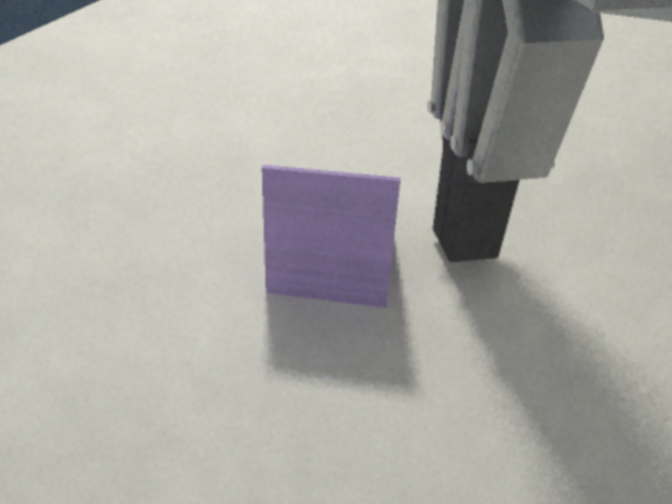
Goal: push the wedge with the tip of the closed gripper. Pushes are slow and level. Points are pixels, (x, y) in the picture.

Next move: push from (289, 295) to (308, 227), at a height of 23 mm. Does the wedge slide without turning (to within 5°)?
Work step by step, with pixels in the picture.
In the picture, it goes mostly up.
The center of mass is at (332, 233). Projected to the push's height, it's at (333, 219).
The push's line passes left of the center of mass.
Pushing up, left of the center of mass, turns it clockwise.
Answer: No.
